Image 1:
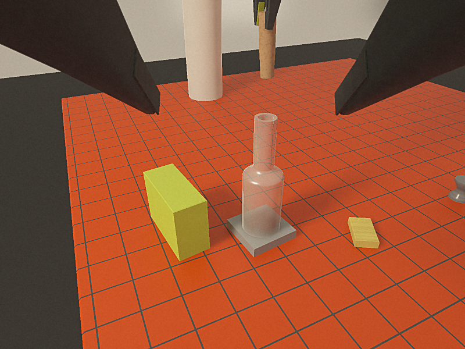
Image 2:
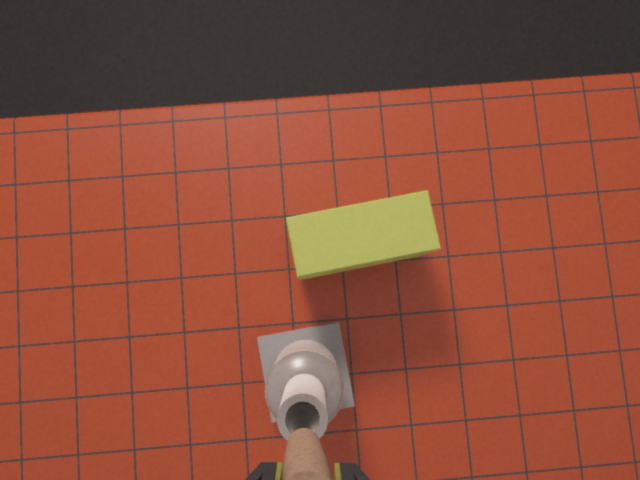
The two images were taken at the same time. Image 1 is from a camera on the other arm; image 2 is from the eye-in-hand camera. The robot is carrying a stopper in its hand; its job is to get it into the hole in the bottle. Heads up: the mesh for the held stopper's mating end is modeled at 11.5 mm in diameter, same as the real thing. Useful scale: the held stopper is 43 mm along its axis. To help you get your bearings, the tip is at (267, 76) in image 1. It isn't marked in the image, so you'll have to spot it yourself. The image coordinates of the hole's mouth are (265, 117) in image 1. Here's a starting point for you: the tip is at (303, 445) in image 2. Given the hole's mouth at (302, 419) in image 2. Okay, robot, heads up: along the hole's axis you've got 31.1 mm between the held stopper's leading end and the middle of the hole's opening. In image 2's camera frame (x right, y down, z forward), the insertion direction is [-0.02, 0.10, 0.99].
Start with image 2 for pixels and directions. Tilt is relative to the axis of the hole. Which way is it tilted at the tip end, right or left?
left
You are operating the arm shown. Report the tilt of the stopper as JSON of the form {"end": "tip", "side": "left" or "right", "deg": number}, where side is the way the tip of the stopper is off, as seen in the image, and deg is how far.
{"end": "tip", "side": "left", "deg": 2}
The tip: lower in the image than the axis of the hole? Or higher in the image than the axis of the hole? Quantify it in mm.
0 mm
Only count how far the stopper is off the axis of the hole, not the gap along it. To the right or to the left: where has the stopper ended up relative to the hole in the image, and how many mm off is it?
To the right, 1 mm
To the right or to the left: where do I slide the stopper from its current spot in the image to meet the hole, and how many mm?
To the left, 1 mm
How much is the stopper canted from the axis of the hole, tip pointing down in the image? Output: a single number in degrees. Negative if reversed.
+1
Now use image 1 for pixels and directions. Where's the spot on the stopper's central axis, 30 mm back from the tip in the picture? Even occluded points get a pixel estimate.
(267, 32)
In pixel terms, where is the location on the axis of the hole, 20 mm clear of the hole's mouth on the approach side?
(267, 92)
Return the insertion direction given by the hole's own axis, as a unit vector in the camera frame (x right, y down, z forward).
[0.01, 0.85, 0.53]
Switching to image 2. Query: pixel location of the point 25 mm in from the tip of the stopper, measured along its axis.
(306, 472)
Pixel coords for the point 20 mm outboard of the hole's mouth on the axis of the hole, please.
(301, 435)
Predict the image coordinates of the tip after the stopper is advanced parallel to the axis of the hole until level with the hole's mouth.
(304, 419)
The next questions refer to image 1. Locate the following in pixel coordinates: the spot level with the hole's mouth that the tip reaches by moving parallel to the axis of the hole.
(265, 116)
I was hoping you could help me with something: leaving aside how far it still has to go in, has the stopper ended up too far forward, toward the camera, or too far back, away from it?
back
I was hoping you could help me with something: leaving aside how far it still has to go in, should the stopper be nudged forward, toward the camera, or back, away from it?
forward
